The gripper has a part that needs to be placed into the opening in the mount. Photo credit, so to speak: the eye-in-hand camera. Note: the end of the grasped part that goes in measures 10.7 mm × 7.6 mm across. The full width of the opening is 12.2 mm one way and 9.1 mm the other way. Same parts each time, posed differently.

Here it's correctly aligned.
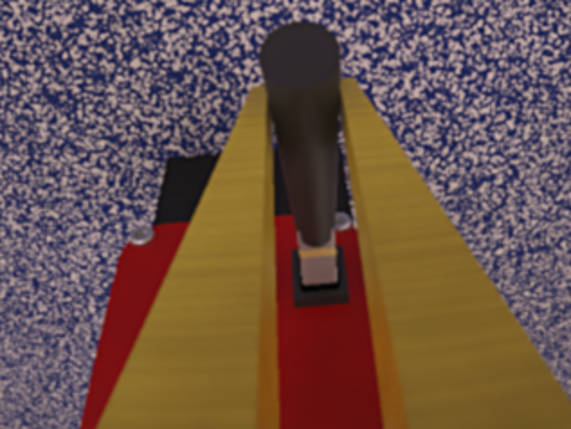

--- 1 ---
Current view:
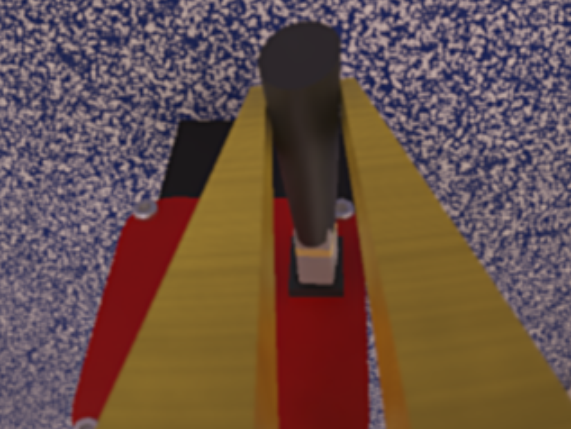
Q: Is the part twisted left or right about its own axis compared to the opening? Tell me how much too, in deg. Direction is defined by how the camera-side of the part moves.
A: Left, 5.6 deg
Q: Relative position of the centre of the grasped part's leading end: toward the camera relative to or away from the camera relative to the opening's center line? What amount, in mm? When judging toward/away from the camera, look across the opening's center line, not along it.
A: Toward, 2.0 mm
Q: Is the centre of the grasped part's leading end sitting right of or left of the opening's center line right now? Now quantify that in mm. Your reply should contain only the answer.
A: Right, 0.5 mm
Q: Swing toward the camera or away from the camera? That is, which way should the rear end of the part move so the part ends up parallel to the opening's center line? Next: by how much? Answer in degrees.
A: Toward, 5.7 deg
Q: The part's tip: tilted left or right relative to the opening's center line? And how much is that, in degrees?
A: Right, 1.5 deg
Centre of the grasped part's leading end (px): [318, 266]

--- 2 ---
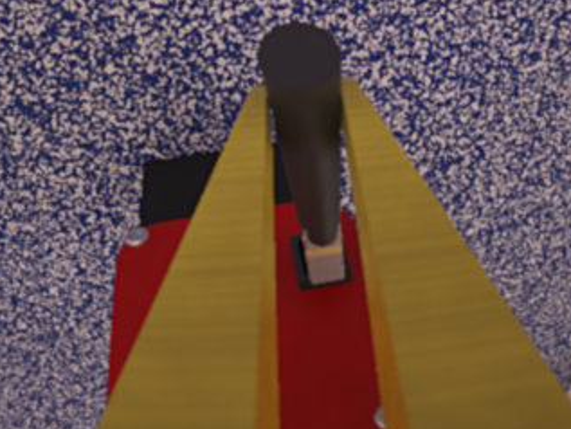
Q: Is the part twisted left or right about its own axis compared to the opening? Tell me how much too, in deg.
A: Left, 1.5 deg
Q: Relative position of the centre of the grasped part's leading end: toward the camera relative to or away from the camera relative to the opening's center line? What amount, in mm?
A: Toward, 5.3 mm
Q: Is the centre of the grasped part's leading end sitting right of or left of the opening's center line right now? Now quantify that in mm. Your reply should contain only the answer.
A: Right, 0.9 mm
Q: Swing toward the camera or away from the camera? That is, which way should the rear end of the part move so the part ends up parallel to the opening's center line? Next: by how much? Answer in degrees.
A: Away, 0.4 deg
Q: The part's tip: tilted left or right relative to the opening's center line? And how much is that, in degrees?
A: Right, 1.6 deg
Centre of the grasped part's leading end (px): [324, 265]

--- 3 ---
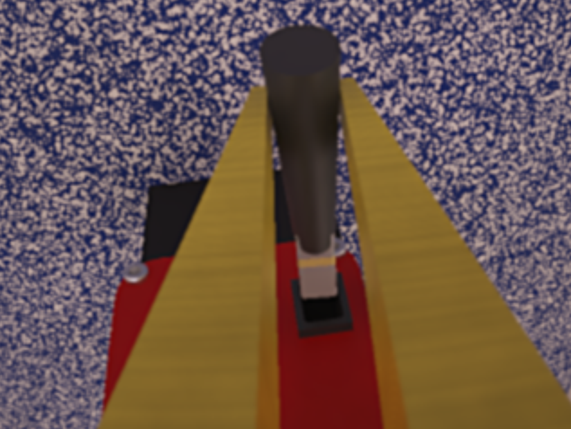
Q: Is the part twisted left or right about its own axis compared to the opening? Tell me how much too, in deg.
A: Left, 4.9 deg
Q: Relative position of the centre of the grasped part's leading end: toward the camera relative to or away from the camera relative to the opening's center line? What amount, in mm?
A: Toward, 0.4 mm
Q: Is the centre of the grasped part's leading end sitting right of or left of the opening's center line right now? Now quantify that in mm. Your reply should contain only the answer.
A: Left, 0.3 mm
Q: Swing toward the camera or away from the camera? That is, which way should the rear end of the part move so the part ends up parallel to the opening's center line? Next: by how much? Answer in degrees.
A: Toward, 6.4 deg
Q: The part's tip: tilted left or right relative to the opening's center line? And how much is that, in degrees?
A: Left, 0.6 deg
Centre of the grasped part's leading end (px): [317, 281]

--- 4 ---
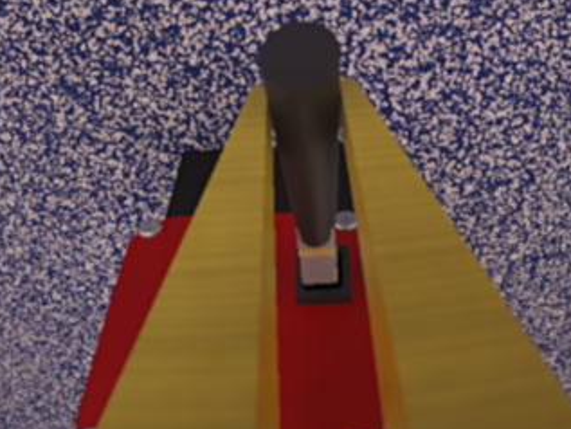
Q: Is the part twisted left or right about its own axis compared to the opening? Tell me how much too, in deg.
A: 0.0 deg
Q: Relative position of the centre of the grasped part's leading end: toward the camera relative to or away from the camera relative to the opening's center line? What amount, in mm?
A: Away, 0.1 mm
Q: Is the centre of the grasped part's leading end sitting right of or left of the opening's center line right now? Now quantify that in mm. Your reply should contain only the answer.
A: Left, 0.6 mm
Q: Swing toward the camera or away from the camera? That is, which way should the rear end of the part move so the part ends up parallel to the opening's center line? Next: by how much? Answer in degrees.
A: Away, 0.1 deg
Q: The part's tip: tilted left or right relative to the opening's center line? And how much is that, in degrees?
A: Right, 0.2 deg
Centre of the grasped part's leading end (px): [319, 266]

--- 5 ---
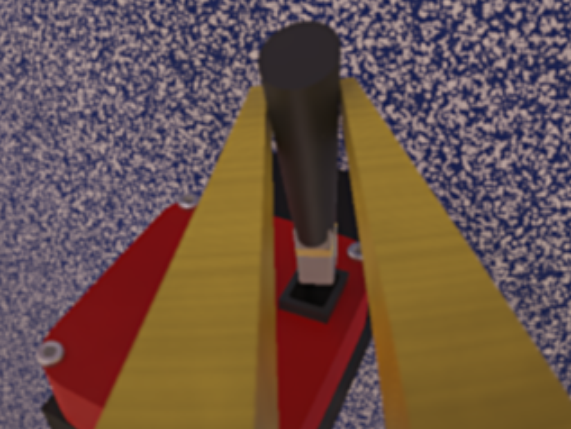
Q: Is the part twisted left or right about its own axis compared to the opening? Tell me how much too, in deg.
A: Right, 14.7 deg
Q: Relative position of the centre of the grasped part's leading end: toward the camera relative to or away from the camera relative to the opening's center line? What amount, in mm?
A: Toward, 2.2 mm
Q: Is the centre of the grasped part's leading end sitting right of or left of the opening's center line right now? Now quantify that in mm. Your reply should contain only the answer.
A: Right, 0.6 mm
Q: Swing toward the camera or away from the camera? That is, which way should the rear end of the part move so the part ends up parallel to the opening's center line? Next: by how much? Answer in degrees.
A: Away, 3.8 deg
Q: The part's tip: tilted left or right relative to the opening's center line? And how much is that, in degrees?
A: Right, 6.1 deg
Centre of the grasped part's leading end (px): [318, 266]

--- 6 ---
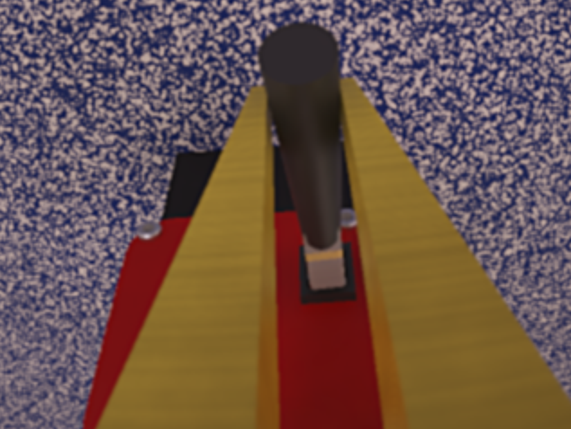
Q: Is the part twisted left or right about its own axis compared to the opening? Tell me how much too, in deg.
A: Right, 1.3 deg
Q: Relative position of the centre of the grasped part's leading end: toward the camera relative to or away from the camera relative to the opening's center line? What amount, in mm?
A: Toward, 1.8 mm
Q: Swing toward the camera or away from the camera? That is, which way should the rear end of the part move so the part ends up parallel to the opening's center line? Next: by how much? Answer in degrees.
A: Toward, 2.3 deg
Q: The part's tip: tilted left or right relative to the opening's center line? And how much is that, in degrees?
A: Right, 2.1 deg
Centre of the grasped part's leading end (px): [326, 271]

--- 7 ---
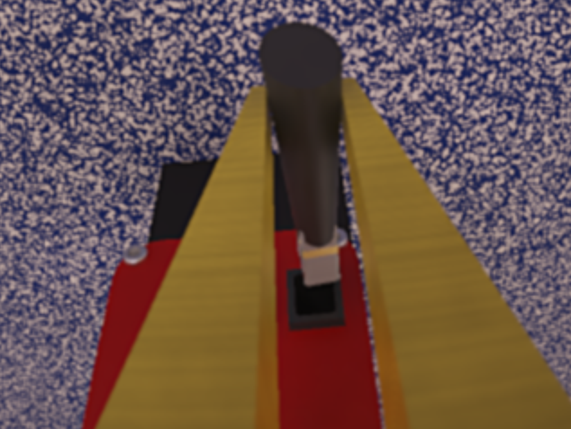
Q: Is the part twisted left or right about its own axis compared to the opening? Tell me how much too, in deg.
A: Right, 7.0 deg
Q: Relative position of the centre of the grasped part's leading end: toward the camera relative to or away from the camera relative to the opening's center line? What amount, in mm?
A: Away, 5.0 mm
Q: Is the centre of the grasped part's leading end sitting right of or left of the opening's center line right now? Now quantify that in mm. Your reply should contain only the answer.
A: Right, 1.6 mm
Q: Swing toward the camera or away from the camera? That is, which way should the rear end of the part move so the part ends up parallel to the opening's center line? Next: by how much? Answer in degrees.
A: Toward, 2.3 deg
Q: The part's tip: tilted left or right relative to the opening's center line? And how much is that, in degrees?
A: Left, 1.1 deg
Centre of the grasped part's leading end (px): [318, 266]
